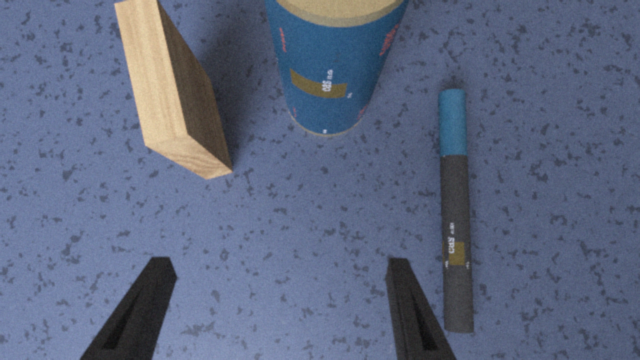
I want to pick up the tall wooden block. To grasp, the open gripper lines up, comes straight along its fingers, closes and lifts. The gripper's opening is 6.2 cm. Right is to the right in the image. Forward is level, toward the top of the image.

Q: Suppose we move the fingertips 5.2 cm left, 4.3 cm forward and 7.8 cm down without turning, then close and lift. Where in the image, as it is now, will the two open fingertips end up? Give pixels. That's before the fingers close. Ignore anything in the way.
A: [128, 169] and [252, 170]

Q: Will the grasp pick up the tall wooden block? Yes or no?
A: No

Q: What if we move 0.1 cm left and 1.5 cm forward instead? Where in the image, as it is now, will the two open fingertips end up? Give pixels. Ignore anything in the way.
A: [174, 216] and [383, 218]

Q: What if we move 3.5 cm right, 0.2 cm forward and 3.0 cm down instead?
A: [299, 256] and [467, 257]

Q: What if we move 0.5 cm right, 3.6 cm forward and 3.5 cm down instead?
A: [223, 165] and [382, 167]
